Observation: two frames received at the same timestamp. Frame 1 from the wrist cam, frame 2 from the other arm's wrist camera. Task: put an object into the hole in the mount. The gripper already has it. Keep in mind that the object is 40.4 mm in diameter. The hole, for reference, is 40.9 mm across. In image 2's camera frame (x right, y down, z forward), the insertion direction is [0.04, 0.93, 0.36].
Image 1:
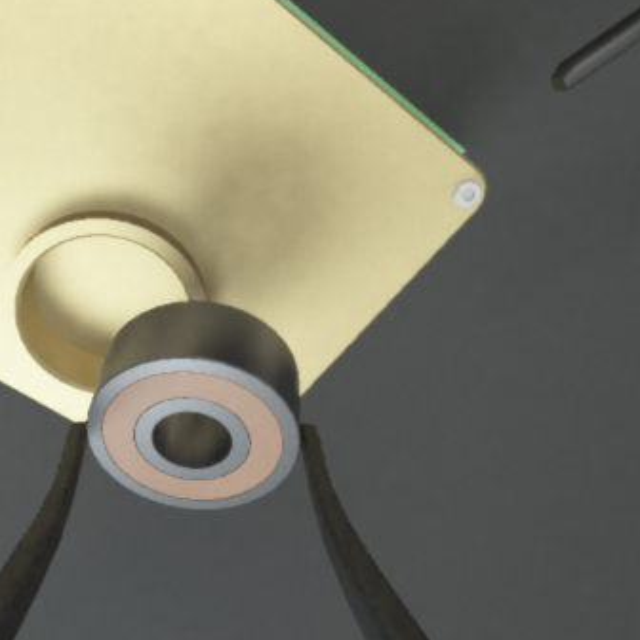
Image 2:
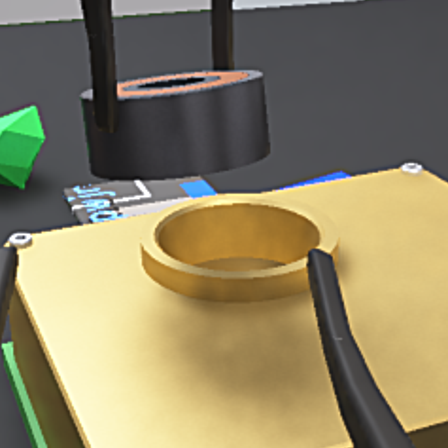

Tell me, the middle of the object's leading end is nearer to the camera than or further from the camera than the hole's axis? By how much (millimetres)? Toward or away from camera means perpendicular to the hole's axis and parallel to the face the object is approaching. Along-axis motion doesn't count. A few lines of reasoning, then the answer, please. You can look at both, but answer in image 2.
Image 2: leading end at (180, 160), hole at (238, 231)
Image 1: leading end at (201, 381), hole at (104, 319)
Let g be the gap along the axis, d the offset away from image 2's camera, and s the offset to the right in image 2
s ≈ -13.3 mm
In image 2 it looks 16.1 mm out along the axis: 0.91 g + 0.42 d + 0.01 s = 16.1
In image 1 it looks 22.2 mm across the axis (right is positive): -0.64 d - 0.77 s = 22.2
Solving: g = 26.5 mm, d = -18.7 mm
=> Nearer, 18.7 mm
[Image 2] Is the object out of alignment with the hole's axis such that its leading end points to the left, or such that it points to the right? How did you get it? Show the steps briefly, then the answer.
Leading end at (180, 160)
10 mm back along its center line: (175, 115)
If it were straight, that would be at (178, 117)
The difference has a component of 3.6 px to the left
At about 4.53 px/mm, that's 3.6 / 4.53 = 0.8 mm
Its tail end leans asin(0.8 / 10) = 5° that way, so its leading end points to the right
=> Right
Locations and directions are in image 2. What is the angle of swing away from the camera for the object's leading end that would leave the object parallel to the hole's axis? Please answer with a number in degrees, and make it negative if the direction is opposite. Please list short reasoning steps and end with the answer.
If it were straight, the object would be seen about 69° from end-on
It's seen about 80° from end-on
Its tail end leans 80 - 69 = 11° further from the camera, so its leading end points nearer to the camera
=> +11
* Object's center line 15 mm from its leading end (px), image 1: (193, 432)
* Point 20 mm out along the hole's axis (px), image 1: (93, 361)
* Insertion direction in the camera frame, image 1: [0.00, -0.50, 0.86]
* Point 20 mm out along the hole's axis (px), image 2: (237, 157)
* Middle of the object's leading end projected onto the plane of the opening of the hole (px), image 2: (184, 267)
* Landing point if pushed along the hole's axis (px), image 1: (201, 323)
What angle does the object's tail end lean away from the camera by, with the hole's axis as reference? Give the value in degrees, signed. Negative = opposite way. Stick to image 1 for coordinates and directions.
+10
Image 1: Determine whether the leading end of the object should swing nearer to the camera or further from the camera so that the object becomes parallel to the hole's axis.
Further
